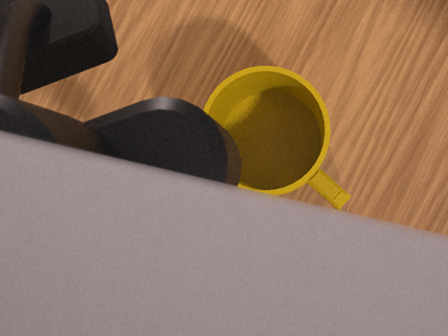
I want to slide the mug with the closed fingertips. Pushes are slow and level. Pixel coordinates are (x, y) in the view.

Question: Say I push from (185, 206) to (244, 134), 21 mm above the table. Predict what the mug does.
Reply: It slides, and turns clockwise by about 30° (seen from above).

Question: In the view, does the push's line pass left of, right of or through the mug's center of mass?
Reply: Left of it

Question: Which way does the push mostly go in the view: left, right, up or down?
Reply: up
